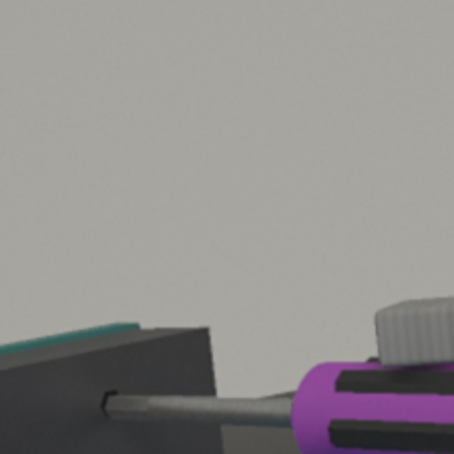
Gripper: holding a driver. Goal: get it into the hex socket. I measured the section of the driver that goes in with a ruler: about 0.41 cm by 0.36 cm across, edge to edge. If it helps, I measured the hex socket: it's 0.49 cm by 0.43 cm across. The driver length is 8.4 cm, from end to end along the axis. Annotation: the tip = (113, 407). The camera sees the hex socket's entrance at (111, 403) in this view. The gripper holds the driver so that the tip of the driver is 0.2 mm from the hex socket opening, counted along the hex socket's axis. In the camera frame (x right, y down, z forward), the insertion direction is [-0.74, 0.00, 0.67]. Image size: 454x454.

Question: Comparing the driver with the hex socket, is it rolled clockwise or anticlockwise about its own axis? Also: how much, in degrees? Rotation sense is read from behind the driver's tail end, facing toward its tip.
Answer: 0°
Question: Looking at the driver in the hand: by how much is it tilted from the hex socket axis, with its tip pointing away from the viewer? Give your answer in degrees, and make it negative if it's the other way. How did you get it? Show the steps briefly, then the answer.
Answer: If it were straight, the driver would be seen about 42° from end-on
It's seen about 42° from end-on
Its tail end leans 42 - 42 = 0°
Answer: 0
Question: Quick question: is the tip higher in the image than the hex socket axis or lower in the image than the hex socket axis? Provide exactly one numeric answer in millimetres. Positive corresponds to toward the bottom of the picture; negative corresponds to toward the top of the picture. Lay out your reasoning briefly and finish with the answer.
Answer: Tip at (113, 407), hex socket at (111, 403)
Gap along the axis ≈ 0.2 mm
Pushed straight in, it lands at (112, 407)
Its miss has a component of 3.2 px toward the bottom of the picture
Scale that way ≈ 6.23 px/mm
Offset = 3.2 / 6.23 = 0.5 mm
Answer: 0.5
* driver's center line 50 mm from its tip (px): (353, 415)
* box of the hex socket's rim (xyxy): [100, 389, 122, 418]
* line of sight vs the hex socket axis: 42°
